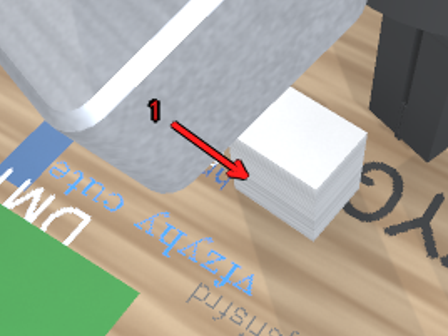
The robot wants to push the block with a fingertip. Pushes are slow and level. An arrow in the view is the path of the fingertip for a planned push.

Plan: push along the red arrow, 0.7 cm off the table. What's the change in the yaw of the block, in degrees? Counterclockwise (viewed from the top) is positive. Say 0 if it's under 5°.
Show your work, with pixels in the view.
The push goes from (174, 124) to (244, 175).
In the view, it goes mostly right.
The center of mass is at (297, 162). Projected to the push's height, it's at (296, 173).
The push's line passes below the center of mass.
Pushing right, below the center of mass, turns it counterclockwise.
Answer: 16
